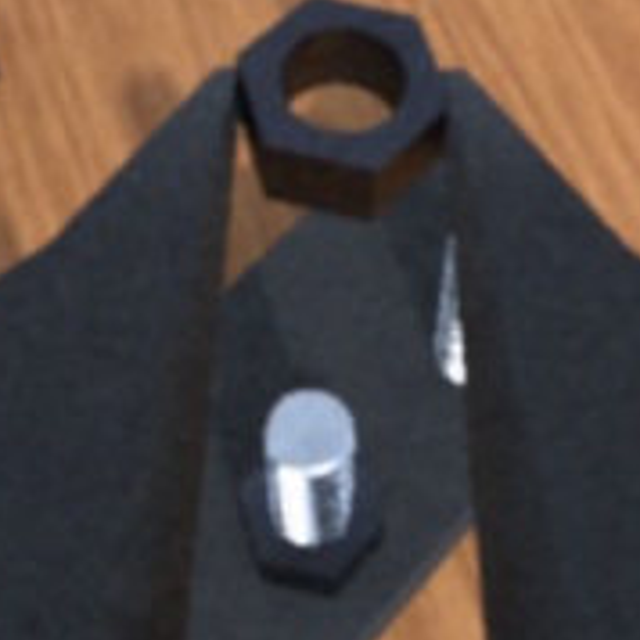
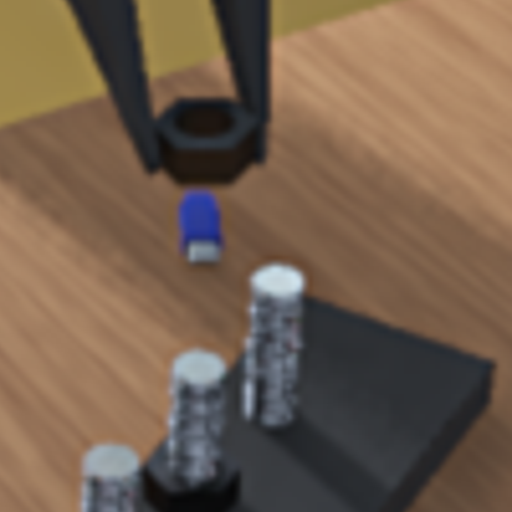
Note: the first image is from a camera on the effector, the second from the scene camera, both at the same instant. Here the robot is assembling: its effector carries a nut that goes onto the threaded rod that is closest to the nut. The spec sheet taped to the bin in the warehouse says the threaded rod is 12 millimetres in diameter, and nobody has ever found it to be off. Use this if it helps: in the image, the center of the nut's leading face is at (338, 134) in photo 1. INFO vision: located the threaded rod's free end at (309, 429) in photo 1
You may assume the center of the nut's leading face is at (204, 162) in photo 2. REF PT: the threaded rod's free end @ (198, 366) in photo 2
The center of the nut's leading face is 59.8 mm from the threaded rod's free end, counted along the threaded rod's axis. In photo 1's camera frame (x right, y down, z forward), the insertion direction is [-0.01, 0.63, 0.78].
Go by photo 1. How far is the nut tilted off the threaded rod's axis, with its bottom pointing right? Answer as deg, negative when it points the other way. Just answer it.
-3
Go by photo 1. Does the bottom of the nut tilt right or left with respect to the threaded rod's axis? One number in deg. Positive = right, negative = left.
-3
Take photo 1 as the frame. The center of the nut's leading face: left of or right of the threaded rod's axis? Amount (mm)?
4 mm right
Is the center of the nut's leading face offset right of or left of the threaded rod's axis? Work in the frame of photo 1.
Right
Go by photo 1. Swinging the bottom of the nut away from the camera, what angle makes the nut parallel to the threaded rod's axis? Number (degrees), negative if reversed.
0
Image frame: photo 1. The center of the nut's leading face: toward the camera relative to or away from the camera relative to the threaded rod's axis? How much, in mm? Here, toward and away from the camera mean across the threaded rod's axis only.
8 mm away
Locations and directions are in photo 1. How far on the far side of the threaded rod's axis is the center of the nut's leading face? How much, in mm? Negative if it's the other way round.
8
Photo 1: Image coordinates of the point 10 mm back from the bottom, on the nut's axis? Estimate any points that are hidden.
(343, 79)
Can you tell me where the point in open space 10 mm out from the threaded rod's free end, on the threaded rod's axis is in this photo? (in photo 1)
(308, 399)
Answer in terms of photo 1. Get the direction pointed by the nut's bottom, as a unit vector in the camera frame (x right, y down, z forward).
[-0.06, 0.63, 0.77]
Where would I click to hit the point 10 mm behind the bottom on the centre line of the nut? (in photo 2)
(204, 122)
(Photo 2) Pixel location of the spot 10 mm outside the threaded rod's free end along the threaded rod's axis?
(200, 330)
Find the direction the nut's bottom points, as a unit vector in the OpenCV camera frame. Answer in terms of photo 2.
[-0.02, 0.85, 0.52]
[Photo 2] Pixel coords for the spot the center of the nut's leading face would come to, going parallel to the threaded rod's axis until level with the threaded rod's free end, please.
(191, 389)
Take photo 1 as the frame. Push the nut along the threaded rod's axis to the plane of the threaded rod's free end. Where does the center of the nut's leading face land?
(336, 375)
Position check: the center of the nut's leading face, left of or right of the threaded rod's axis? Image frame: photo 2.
Left
